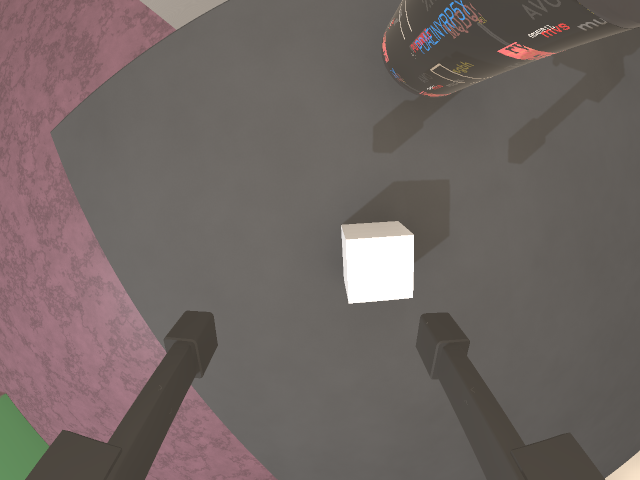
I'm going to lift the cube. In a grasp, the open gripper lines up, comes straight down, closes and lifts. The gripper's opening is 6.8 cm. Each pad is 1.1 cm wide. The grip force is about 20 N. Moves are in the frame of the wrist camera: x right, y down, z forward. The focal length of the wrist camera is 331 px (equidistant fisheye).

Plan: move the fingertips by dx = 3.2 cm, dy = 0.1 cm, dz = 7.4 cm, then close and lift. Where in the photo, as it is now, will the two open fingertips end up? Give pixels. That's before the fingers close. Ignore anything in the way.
[313, 297] and [433, 296]

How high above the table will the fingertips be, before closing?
1.3 cm

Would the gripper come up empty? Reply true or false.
true

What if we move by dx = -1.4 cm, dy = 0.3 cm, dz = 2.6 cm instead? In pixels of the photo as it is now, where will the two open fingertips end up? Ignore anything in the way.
[203, 318] and [366, 322]

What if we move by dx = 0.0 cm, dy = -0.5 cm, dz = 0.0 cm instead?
[215, 315] and [418, 317]
